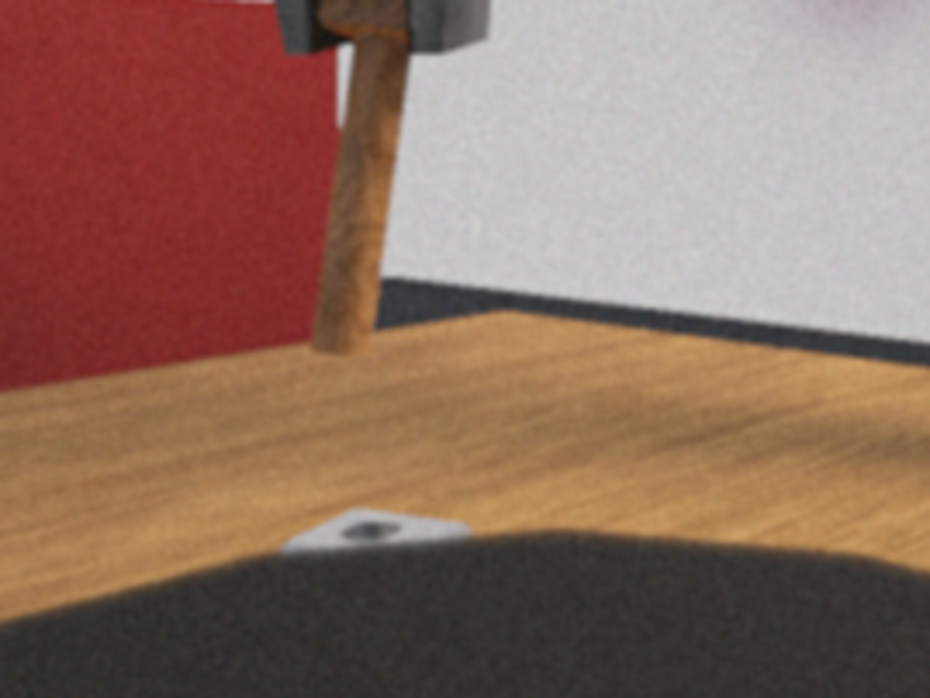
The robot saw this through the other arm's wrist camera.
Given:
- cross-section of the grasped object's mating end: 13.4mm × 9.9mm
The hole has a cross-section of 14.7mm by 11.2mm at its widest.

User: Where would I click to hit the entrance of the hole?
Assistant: [370, 531]
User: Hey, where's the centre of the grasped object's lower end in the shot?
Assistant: [340, 352]
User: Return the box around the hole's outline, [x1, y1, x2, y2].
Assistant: [339, 521, 401, 541]
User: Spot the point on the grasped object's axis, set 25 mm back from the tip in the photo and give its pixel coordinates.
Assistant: [357, 226]
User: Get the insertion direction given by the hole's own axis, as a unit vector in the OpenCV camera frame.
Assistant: [-0.01, 0.99, 0.14]
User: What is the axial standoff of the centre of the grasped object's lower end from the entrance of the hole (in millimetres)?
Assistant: 40
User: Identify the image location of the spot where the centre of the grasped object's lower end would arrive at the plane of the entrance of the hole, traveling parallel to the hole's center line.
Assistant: [341, 546]
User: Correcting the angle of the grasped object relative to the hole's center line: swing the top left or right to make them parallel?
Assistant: Left
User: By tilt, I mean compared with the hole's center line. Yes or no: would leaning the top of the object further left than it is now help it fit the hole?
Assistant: yes
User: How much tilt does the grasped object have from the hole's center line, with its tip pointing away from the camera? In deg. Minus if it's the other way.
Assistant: -5
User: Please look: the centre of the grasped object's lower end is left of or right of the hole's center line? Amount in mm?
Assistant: 6 mm left
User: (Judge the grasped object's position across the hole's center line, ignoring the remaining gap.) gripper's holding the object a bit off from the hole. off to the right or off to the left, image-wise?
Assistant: to the left
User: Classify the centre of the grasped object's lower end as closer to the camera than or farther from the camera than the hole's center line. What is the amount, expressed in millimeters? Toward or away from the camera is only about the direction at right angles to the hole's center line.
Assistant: Unclear from this view: probably between 14 mm closer and 3 mm closer. I'd look again from closer, or from another side.
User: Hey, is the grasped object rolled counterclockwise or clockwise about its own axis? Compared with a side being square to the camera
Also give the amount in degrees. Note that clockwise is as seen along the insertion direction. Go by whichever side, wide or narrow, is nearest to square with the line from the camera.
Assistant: 28° clockwise
